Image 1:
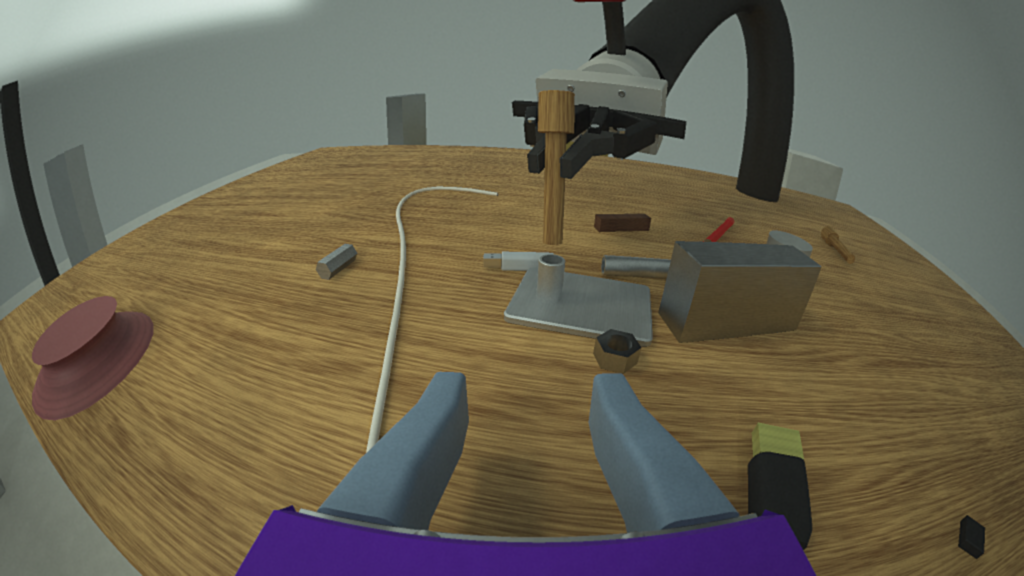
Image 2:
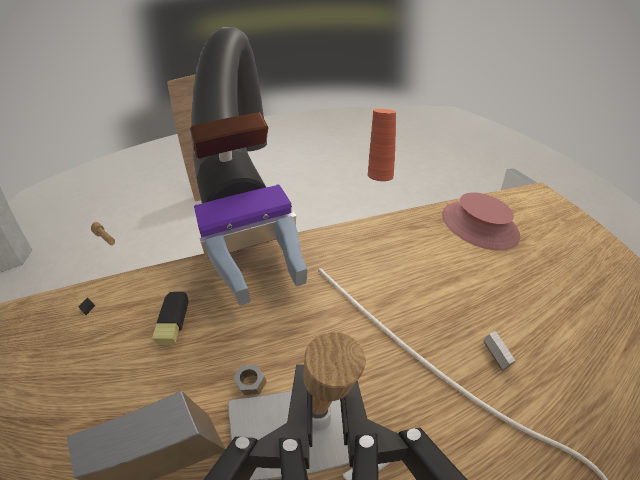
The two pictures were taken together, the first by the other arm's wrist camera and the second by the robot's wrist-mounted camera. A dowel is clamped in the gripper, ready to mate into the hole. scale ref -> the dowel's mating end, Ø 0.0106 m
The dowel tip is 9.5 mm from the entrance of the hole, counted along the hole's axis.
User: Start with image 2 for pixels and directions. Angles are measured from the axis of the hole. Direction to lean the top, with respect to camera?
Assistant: Away from the camera.
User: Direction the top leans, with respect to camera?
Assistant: Toward the camera.
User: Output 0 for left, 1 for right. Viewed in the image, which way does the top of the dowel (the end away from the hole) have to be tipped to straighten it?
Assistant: 0
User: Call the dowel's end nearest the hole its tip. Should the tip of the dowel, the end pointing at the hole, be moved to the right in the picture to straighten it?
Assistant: Yes
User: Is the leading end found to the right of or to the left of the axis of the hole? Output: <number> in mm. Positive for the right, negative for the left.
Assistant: 1
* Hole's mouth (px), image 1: (552, 259)
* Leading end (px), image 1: (552, 242)
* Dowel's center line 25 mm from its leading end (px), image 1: (554, 195)
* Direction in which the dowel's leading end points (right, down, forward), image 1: [-0.01, 0.94, 0.35]
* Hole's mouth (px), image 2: (318, 409)
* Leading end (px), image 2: (318, 405)
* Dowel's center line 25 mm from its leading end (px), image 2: (322, 396)
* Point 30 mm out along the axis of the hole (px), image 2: (315, 391)
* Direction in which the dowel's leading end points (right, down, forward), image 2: [-0.07, 0.70, 0.72]
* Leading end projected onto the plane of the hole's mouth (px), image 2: (319, 410)
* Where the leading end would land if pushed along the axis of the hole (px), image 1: (551, 258)
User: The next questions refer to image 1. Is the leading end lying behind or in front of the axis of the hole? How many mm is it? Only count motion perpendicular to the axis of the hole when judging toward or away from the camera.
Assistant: 1 mm behind
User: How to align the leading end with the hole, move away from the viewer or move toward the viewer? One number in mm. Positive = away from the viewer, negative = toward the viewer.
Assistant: -1
